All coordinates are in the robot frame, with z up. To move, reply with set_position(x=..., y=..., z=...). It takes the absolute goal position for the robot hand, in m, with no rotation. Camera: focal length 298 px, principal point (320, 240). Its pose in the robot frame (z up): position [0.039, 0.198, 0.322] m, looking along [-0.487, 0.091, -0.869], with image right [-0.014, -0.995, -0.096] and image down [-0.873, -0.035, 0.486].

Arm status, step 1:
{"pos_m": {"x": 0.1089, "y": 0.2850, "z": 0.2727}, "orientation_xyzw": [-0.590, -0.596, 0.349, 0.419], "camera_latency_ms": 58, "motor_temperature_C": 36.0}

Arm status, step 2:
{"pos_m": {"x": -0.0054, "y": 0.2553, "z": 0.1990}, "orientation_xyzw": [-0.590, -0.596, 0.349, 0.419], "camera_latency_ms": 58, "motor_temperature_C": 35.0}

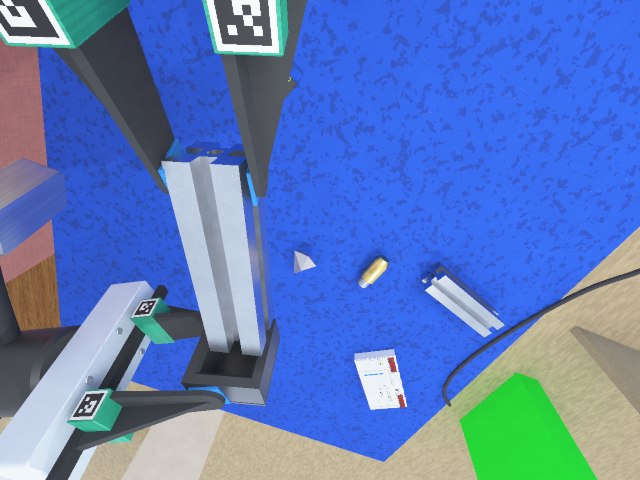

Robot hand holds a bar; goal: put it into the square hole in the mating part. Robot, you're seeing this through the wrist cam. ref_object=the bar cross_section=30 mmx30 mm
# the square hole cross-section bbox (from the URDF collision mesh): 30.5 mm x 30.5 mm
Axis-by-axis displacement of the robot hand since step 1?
{"x": -0.1143, "y": -0.0297, "z": -0.0737}
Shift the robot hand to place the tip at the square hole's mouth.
set_position(x=-0.0140, y=0.2625, z=0.2038)
